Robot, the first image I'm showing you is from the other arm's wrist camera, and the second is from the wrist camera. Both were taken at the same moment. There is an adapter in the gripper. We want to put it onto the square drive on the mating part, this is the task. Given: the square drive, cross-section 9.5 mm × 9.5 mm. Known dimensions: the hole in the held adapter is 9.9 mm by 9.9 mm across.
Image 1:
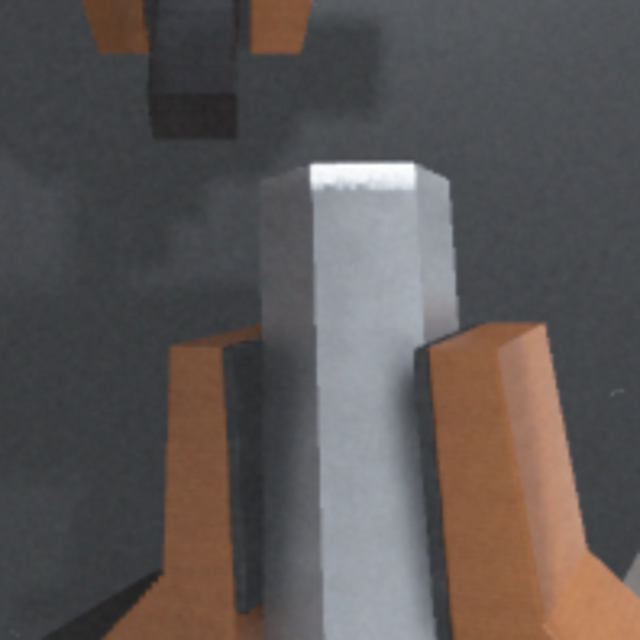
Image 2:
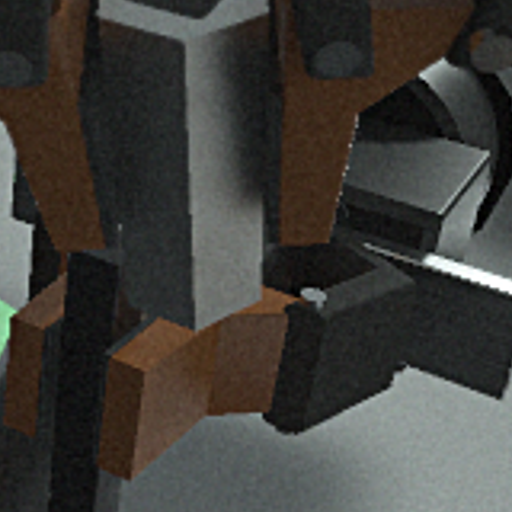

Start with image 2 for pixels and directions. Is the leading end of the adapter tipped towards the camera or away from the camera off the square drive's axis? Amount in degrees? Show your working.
If it were straight, the adapter would be seen about 61° from end-on
It's seen about 44° from end-on
Its back end leans 61 - 44 = 17° towards the camera, so its leading end points away from the camera
So: Away, 17°
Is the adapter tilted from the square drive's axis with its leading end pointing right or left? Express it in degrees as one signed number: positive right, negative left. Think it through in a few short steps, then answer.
Leading end at [193, 276]
30 mm back along its center line: [187, 104]
If it were straight, that would be at [222, 74]
The difference has a component of 33.8 px left
At about 8.04 px/mm, that's 33.8 / 8.04 = 4.2 mm
Its back end leans asin(4.2 / 30) = 8° that way, so its leading end points right
So: +8
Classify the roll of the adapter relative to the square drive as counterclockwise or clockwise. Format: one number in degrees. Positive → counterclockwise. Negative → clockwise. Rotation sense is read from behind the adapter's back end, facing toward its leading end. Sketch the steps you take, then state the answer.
Across its leading end, its midline runs from [133, 254] to [256, 299]
Matched to the square drive, that would run from [133, 254] to [256, 300]
So it's rolled about 0°
So: 0
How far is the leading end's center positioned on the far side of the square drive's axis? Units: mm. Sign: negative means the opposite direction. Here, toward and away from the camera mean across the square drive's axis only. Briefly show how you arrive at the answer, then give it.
Image 2: leading end at [193, 276], square drive at [110, 244]
Image 1: leading end at [354, 178], square drive at [193, 117]
Let g be the gap along the axis, d the offset away from image 2's camera, and s the offset to the right in image 2
s ≈ 12.8 mm
In image 2 it looks -3.4 mm out along the axis: 0.88 g + 0.47 d - 0.02 s = -3.4
In image 1 it looks 6.2 mm out along the axis: 0.84 g - 0.47 d - 0.27 s = 6.2
Solving: g = 3.8 mm, d = -13.8 mm
So: -13.8
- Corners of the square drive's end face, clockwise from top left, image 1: [146, 92], [237, 92], [237, 140], [153, 140]
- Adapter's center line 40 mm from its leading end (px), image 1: [369, 576]
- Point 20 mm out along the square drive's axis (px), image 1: [187, 291]
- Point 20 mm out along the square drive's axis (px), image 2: [122, 123]
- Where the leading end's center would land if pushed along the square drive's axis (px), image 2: [190, 299]
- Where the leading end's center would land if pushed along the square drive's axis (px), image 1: [351, 148]
